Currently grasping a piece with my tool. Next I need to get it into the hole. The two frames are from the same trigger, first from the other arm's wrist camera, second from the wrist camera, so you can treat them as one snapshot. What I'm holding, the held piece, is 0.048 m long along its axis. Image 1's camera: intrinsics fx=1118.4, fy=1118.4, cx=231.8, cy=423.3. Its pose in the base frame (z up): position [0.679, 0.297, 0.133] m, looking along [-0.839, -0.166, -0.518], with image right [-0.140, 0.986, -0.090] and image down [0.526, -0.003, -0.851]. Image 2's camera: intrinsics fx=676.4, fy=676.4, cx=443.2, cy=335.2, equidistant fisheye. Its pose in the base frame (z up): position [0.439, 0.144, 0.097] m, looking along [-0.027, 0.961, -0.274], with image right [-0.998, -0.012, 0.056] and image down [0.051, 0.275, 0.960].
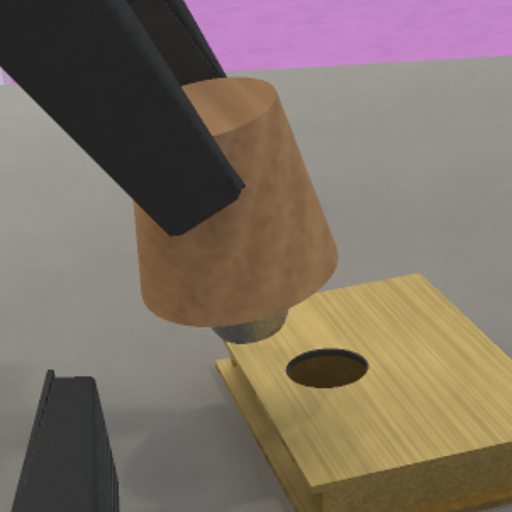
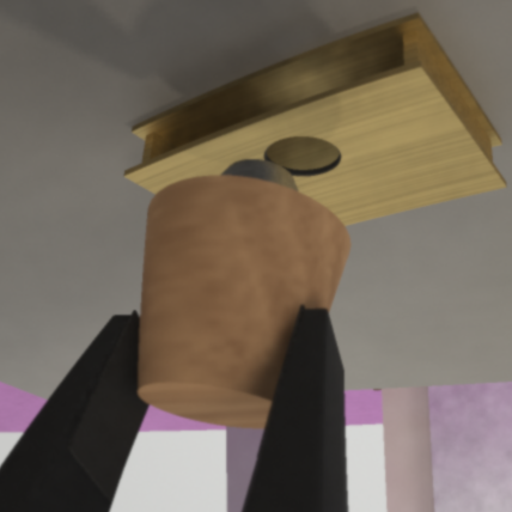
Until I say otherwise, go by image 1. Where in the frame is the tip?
(251, 324)
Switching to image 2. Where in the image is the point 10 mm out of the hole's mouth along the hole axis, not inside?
(301, 195)
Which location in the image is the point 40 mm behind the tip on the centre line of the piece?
(222, 366)
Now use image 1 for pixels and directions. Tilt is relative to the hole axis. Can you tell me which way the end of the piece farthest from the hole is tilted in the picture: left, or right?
Left
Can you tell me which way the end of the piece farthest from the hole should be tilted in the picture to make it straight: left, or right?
Right
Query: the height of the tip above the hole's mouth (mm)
13.8 mm
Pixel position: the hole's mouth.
(327, 367)
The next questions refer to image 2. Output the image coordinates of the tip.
(260, 179)
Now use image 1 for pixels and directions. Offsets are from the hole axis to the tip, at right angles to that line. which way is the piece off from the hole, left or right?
left
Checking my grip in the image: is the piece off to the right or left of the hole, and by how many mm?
Left, 15.5 mm
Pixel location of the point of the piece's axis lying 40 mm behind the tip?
(210, 147)
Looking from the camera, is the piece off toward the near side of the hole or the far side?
Near side
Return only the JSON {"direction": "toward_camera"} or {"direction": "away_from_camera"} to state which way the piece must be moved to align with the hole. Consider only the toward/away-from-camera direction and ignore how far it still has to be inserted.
{"direction": "away_from_camera"}
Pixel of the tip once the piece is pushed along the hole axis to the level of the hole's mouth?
(256, 381)
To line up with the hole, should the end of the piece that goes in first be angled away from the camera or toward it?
toward
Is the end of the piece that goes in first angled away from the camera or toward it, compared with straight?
away
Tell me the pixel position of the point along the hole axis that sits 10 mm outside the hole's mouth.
(325, 326)
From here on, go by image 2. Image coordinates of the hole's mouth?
(302, 157)
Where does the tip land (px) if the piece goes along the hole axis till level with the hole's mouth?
(264, 124)
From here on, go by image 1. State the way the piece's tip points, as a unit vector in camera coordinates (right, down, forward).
[0.20, 0.78, 0.59]
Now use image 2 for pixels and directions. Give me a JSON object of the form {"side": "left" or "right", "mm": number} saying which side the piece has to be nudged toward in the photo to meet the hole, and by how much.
{"side": "right", "mm": 9.0}
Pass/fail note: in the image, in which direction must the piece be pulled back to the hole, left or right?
Right
